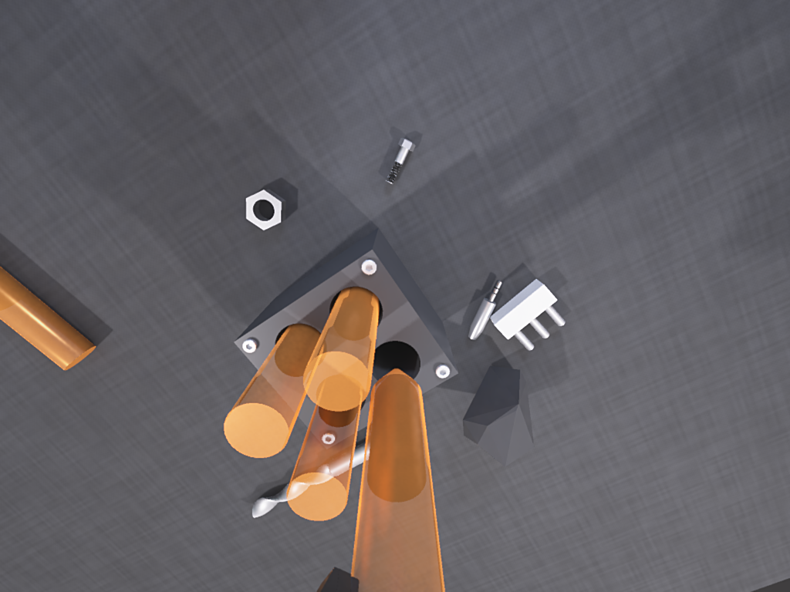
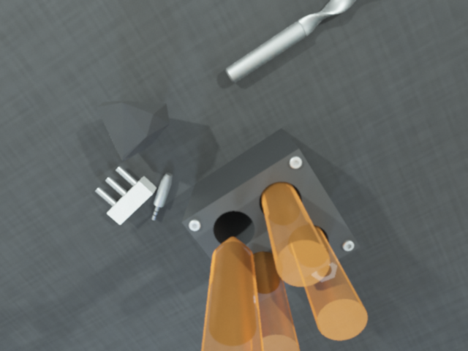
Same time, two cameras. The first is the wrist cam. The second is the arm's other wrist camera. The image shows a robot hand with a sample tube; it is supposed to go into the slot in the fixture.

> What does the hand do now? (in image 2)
It's lined up and straight, so slide it straight in.
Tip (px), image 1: (396,373)
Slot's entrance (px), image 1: (395,364)
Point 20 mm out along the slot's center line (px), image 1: (394,386)
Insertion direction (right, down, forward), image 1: [0.00, -0.30, 0.95]
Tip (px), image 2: (232,241)
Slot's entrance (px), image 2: (233,229)
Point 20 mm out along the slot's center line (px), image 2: (234,247)
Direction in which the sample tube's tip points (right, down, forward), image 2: [0.00, -0.30, 0.95]
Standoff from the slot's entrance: 11.2 mm
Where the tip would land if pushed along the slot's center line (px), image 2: (232,231)
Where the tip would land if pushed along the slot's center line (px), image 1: (396,362)
